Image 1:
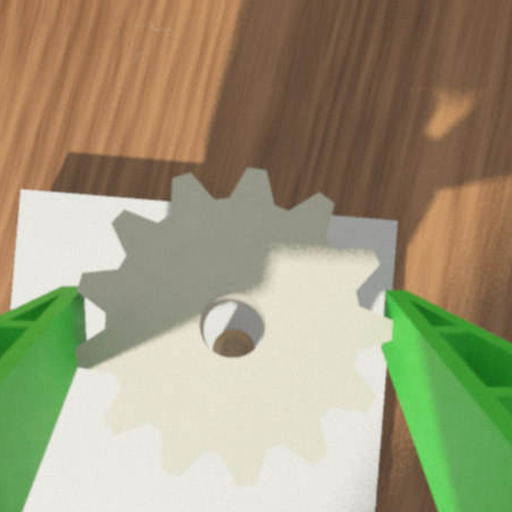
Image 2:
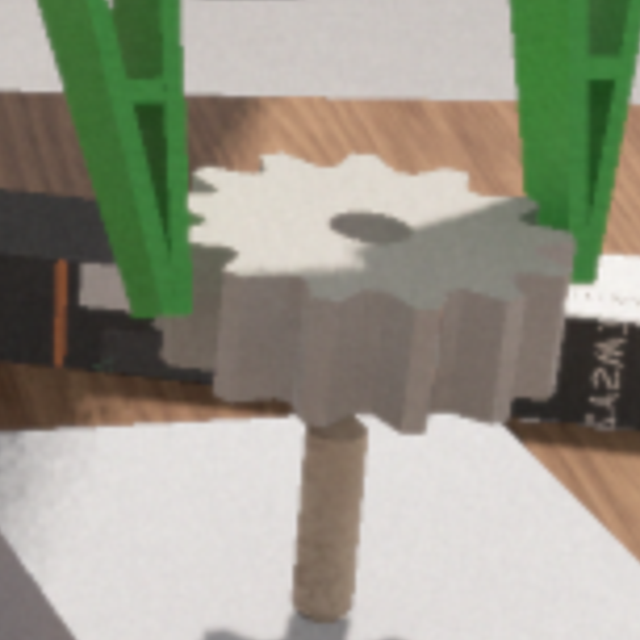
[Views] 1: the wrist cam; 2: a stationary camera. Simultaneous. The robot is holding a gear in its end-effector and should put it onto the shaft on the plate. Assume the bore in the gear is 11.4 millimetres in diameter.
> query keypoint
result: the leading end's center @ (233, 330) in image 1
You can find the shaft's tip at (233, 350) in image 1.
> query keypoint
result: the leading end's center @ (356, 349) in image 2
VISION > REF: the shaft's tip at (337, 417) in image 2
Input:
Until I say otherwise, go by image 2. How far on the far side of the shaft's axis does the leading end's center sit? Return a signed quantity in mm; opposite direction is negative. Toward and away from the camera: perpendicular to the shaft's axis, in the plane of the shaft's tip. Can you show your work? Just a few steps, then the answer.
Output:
Leading end at (356, 349), shaft at (337, 417)
Gap along the axis ≈ 10.8 mm
Pushed straight on, it lands at (350, 427)
Its miss has a component of 9.4 px to the near side
Scale that way ≈ 2.64 px/mm
Offset = 9.4 / 2.64 = 3.6 mm
So: -3.6
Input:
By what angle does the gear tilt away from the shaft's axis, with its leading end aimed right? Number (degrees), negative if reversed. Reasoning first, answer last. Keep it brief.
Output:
Leading end at (356, 349)
10 mm back along its center line: (365, 276)
If it were straight, that would be at (363, 275)
The difference has a component of 2.0 px right
At about 7.53 px/mm, that's 2.0 / 7.53 = 0.3 mm
Its rear end leans asin(0.3 / 10) = 2° that way, so its leading end points left
So: -2
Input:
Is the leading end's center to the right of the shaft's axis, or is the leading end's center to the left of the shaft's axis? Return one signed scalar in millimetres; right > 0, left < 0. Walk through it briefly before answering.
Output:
Leading end at (356, 349), shaft at (337, 417)
Gap along the axis ≈ 10.8 mm
Pushed straight on, it lands at (350, 427)
Its miss has a component of 13.0 px right
Scale that way ≈ 7.34 px/mm
Offset = 13.0 / 7.34 = 1.8 mm
So: 1.8
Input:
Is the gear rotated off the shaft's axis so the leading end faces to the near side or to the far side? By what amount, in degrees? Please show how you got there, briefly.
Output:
If it were straight, the gear would be seen about 71° from end-on
It's seen about 69° from end-on
Its rear end leans 71 - 69 = 2° to the near side, so its leading end points to the far side
So: 2 degrees to the far side
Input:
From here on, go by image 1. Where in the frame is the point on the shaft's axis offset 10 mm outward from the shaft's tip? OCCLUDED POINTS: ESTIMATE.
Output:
(233, 351)
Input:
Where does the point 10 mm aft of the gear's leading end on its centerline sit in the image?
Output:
(233, 327)
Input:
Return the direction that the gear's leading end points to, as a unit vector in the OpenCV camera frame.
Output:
[0.00, 0.06, 1.00]
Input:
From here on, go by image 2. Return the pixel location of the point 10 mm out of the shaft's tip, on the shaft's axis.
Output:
(343, 345)
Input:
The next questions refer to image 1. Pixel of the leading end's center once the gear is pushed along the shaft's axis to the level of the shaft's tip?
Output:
(233, 331)
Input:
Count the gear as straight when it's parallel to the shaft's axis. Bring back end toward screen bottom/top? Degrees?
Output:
Toward screen bottom, 3°
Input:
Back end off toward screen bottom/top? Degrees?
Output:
Toward screen top, 3°
